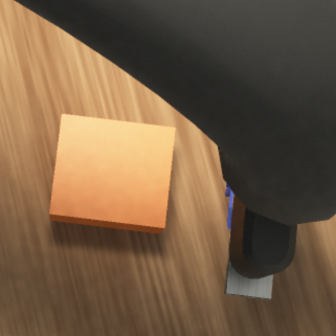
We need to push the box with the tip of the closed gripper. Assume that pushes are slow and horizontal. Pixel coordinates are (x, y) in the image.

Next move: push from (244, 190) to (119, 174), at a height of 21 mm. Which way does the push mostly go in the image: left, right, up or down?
left

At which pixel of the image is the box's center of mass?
(111, 174)

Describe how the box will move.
It slides along with almost no turn.
